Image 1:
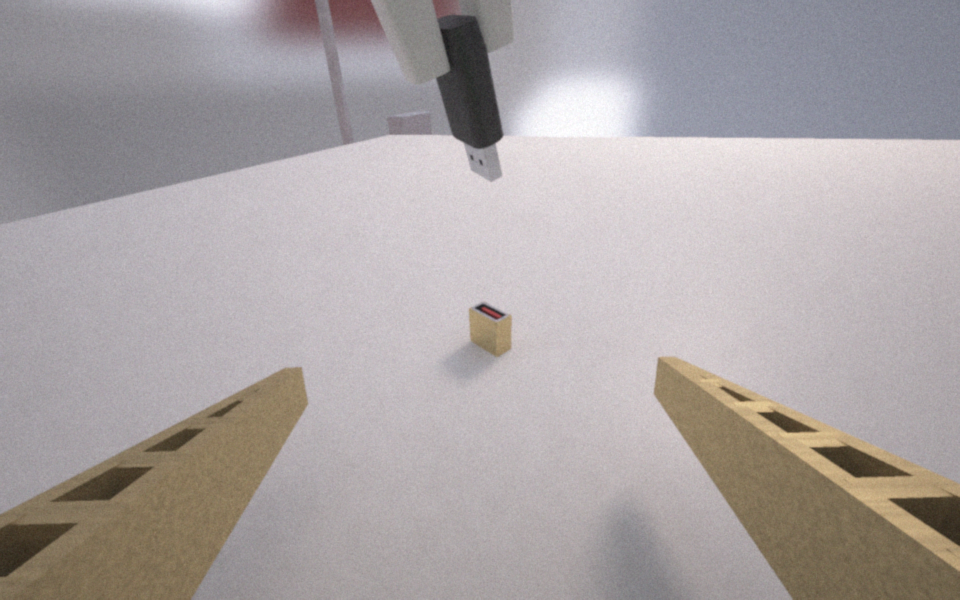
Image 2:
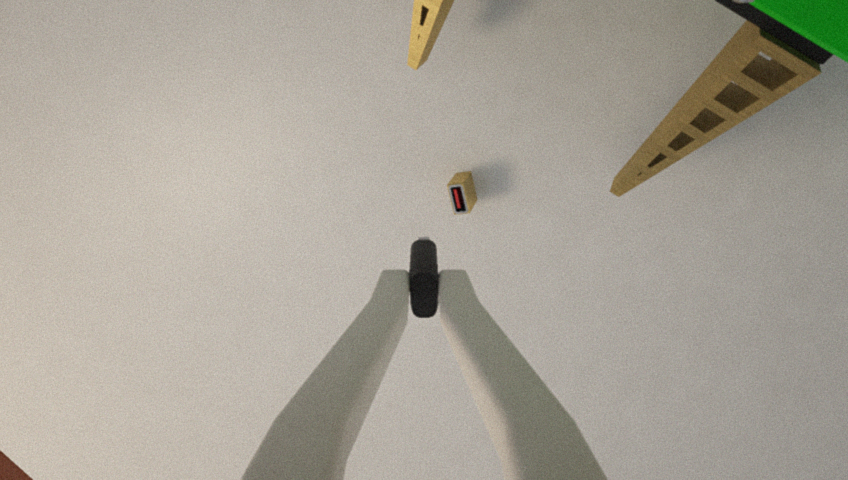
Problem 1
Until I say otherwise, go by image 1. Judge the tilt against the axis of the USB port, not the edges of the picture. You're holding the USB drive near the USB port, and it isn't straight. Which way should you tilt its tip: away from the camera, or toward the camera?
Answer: toward

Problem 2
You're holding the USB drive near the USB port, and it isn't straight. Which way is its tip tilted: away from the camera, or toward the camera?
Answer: away

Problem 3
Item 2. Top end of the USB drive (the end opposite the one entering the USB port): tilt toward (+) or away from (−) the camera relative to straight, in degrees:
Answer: 17.3°

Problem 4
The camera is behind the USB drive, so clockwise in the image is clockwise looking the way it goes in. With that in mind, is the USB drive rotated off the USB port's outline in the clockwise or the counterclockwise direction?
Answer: It's rotated off in the clockwise direction.

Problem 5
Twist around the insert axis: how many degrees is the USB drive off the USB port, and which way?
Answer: 11.7°, clockwise

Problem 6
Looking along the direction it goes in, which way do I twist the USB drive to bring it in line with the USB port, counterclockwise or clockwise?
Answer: Twist it 11.7° counterclockwise.

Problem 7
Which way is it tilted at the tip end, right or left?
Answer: right

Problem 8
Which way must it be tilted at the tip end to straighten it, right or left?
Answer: left

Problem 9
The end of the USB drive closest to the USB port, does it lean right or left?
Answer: It leans right.
